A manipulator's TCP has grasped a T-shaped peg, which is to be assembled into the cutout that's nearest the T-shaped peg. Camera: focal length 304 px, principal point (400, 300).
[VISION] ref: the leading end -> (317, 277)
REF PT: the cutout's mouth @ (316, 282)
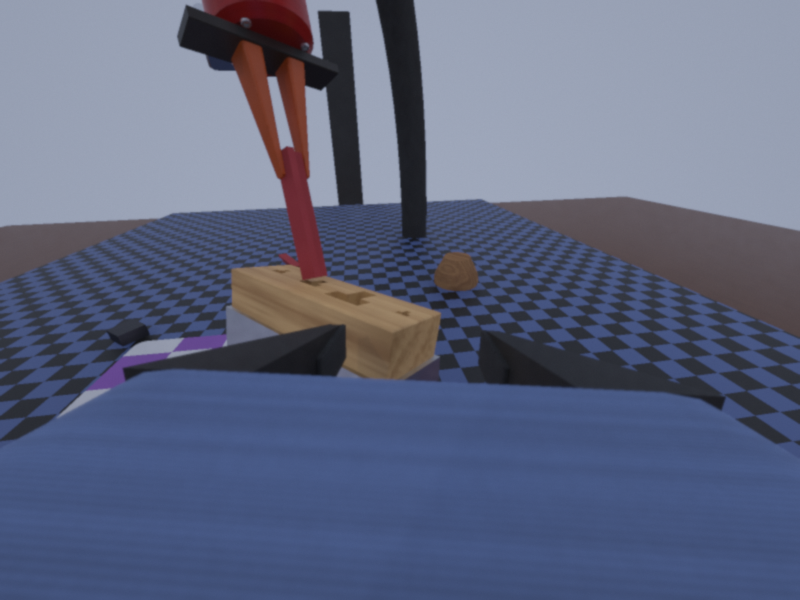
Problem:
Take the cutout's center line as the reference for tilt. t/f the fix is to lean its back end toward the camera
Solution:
true

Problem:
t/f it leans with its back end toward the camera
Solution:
false

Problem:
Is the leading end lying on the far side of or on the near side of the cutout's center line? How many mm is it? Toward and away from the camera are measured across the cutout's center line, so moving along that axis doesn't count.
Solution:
Hard to tell from this view: probably between 2.0 mm to the near side and 10.0 mm to the far side. I'd look again from closer, or from another side.

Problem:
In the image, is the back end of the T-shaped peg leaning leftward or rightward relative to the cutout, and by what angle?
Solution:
Leftward, 15°

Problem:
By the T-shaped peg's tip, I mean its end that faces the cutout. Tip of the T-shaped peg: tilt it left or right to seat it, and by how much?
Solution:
Left by 15°

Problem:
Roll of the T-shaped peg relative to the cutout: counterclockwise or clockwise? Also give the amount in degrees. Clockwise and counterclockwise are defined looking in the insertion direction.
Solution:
2 degrees clockwise
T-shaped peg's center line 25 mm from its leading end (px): (308, 238)
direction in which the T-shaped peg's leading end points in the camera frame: [0.18, 0.98, 0.11]
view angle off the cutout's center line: 76 degrees
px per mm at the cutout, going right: 1.6
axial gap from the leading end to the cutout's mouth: 2.8 mm
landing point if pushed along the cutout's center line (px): (317, 281)
